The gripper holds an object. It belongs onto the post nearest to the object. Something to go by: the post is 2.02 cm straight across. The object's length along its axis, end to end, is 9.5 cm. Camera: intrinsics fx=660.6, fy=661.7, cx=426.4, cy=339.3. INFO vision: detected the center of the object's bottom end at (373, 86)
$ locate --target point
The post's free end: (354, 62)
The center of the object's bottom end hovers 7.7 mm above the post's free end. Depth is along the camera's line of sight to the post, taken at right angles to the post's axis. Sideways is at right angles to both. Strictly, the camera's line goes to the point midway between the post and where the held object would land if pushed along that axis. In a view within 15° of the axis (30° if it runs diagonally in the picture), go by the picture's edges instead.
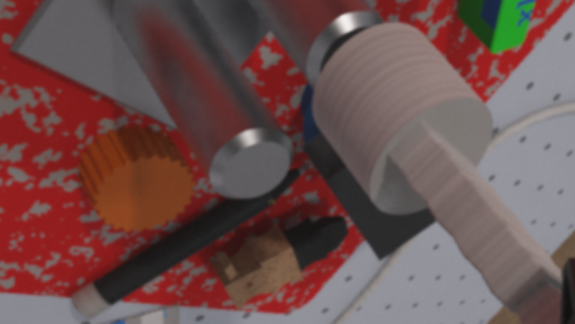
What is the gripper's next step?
It's lined up and straight, so push it straight on.

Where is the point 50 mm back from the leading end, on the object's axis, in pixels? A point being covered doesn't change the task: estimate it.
(514, 262)

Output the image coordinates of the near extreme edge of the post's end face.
(335, 39)

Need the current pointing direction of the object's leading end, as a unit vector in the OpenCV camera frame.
[-0.53, -0.76, 0.36]

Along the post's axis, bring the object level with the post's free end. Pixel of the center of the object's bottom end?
(354, 62)
